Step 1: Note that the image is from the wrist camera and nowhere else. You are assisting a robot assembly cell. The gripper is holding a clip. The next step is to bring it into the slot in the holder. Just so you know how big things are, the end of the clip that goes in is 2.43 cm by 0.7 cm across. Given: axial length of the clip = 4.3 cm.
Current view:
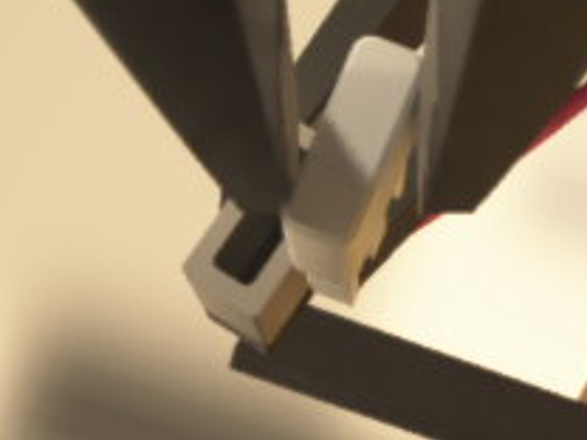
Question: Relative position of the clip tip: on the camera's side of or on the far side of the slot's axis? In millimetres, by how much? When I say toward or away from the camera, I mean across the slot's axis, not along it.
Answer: 8 mm to the camera's side
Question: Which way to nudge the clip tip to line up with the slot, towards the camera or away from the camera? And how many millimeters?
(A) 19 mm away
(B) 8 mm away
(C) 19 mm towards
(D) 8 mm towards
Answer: B
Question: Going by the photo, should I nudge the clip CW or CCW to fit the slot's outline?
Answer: Nudge it 11° CW.
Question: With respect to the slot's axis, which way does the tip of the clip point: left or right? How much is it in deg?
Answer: 0°
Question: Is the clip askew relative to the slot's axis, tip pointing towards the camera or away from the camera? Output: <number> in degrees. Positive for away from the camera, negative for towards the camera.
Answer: 0
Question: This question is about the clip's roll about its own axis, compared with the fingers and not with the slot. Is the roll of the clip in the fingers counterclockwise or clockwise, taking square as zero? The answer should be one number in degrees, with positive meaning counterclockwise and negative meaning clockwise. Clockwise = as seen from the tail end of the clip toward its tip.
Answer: -22
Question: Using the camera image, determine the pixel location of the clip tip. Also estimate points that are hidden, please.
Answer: (358, 238)
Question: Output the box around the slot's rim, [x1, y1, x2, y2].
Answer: [208, 141, 333, 289]
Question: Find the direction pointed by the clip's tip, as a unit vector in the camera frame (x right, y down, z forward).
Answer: [-0.02, 0.20, 0.98]
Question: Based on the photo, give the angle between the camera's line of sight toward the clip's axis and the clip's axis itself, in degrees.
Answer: 17
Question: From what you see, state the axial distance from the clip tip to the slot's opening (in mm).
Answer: 7
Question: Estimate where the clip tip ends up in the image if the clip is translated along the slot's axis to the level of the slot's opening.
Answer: (359, 250)
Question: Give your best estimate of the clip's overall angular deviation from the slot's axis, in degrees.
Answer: 0
